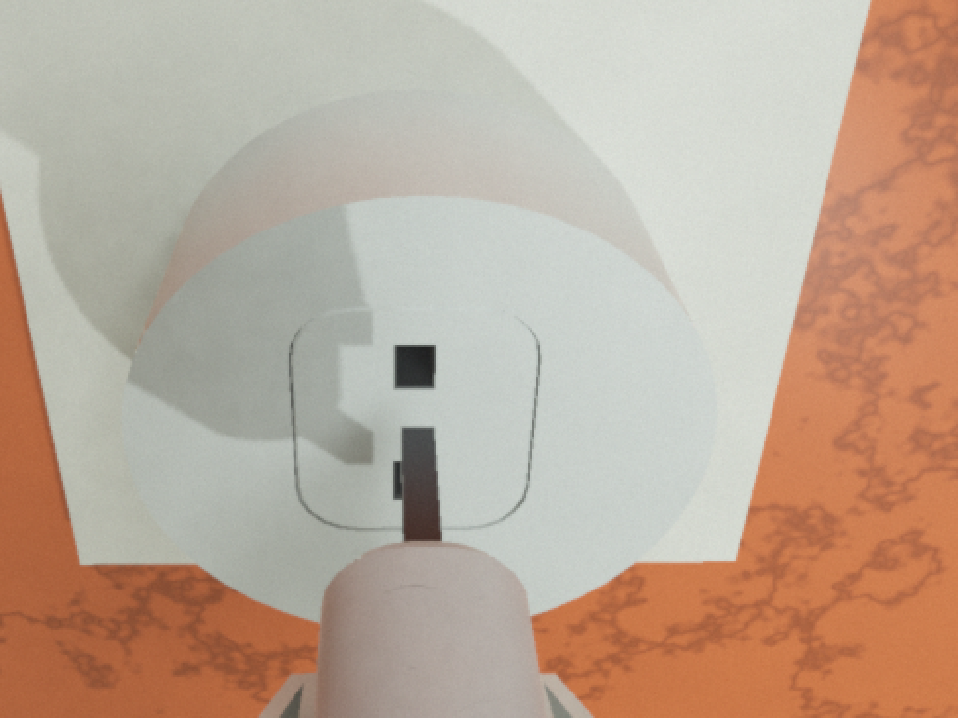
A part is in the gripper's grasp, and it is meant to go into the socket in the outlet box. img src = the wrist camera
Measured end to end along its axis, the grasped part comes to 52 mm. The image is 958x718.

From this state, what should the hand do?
It's lined up and straight, so push it straight in.
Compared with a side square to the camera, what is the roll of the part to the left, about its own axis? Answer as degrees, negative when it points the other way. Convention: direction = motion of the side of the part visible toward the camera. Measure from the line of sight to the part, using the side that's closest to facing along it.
-2.3
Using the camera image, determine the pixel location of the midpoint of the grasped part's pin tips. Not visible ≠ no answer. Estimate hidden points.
(416, 503)
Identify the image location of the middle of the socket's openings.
(413, 426)
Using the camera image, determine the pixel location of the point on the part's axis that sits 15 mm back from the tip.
(421, 629)
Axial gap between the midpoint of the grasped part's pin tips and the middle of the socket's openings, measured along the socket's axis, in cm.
1.15 cm
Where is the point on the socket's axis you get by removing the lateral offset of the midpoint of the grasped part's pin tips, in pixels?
(416, 501)
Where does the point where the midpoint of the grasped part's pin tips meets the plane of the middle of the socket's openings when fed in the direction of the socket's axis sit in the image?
(413, 428)
